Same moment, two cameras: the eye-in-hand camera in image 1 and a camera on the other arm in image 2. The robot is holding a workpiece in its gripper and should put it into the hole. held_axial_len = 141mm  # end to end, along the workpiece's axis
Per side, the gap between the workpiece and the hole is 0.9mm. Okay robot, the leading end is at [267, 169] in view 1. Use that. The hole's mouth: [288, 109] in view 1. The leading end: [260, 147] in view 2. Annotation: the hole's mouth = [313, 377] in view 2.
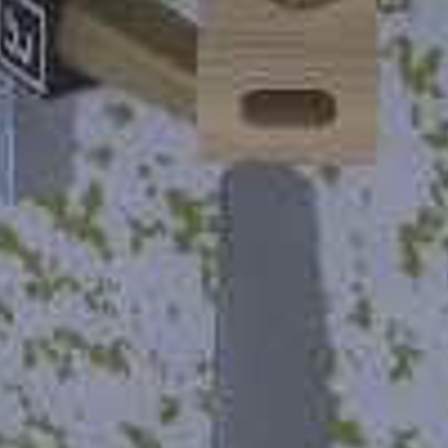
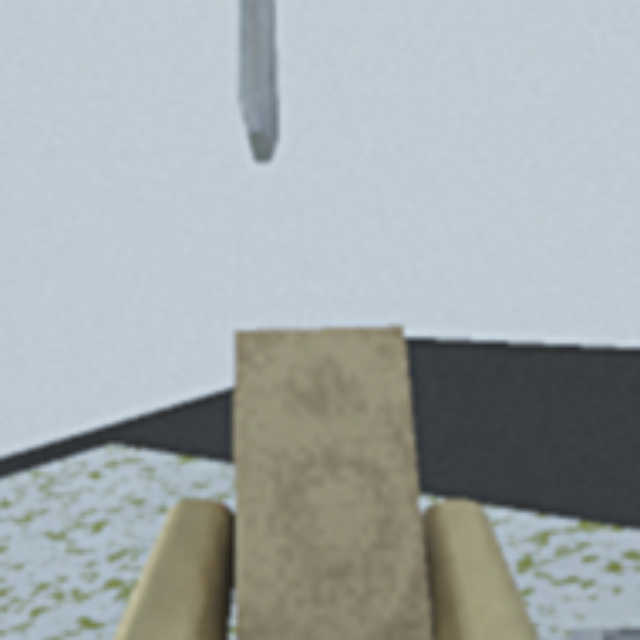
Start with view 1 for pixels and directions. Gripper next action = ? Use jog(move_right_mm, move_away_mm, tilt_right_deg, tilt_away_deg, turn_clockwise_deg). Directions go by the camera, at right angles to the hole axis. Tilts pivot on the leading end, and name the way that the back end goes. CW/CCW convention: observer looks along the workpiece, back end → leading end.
jog(2.4, 4.9, -1, 0, -9)
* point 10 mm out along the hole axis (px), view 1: [288, 143]
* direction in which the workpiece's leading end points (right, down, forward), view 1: [0.01, -0.37, 0.93]
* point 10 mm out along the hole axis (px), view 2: [309, 289]
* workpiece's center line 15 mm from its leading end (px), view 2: [257, 42]
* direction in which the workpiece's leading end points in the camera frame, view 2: [0.06, 0.79, -0.61]
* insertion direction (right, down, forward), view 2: [0.06, 0.80, -0.60]
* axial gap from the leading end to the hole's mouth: 26 mm
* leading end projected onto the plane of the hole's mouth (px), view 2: [265, 369]
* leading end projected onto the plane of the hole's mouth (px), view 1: [269, 74]
